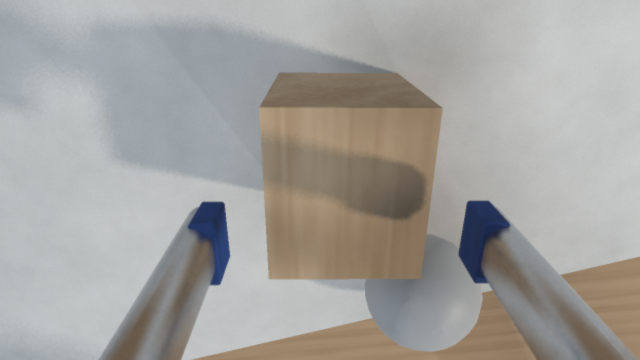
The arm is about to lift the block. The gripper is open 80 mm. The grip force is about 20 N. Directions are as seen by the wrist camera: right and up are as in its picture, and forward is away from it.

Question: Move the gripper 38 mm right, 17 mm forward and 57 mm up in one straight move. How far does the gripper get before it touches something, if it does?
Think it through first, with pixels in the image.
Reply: Path of the gripper's tip: [345, 229] to [441, 75]
Height above the table: 100 mm to 62 mm
After 34 mm, a finger hits the block at [262, 123].
Answer: About 34 mm

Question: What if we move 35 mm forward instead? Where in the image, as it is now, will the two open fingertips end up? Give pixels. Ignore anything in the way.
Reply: [247, 219] and [432, 218]

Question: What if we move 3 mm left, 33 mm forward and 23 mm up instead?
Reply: [239, 165] and [427, 164]

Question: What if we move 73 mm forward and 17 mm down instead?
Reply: [260, 244] and [412, 243]

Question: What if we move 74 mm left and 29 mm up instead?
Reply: [11, 144] and [246, 143]
